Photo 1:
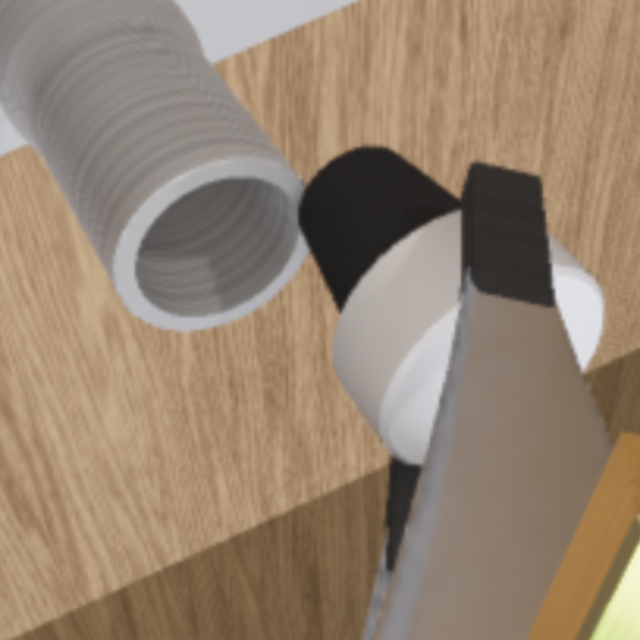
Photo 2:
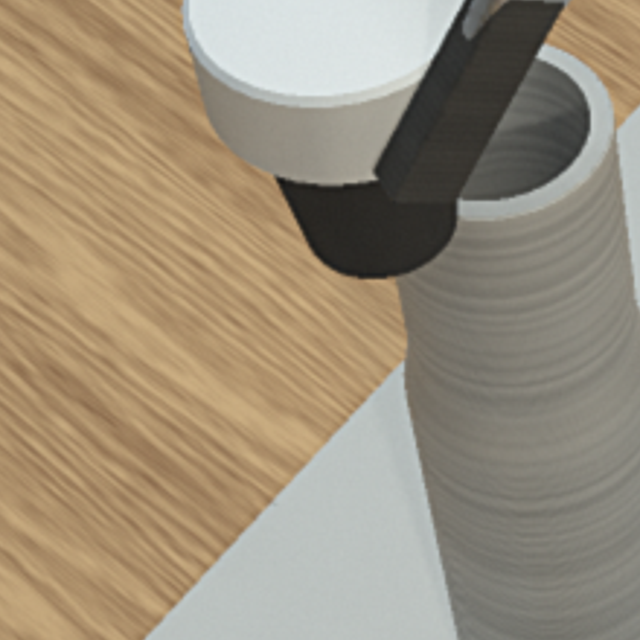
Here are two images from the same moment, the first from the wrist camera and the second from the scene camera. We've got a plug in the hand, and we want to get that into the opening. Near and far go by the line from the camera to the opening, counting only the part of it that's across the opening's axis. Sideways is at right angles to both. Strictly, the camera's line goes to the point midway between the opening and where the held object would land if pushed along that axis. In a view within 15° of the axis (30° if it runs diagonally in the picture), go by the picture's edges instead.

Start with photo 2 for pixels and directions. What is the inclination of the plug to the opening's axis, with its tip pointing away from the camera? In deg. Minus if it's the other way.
0

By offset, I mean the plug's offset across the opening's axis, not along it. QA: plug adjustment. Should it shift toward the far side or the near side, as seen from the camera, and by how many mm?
Far side, 16.4 mm

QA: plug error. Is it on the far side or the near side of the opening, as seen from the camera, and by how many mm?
Near side, 16.4 mm

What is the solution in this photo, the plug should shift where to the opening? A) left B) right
B

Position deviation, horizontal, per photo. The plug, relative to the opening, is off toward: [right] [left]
Left
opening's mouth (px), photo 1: [220, 249]
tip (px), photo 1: [354, 198]
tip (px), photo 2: [381, 220]
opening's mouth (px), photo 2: [490, 125]
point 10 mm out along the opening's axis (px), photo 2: [482, 77]
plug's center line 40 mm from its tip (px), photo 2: [339, 18]
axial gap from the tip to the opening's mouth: 2.4 mm
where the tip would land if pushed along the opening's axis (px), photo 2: [383, 231]
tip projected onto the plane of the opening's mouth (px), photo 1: [347, 190]
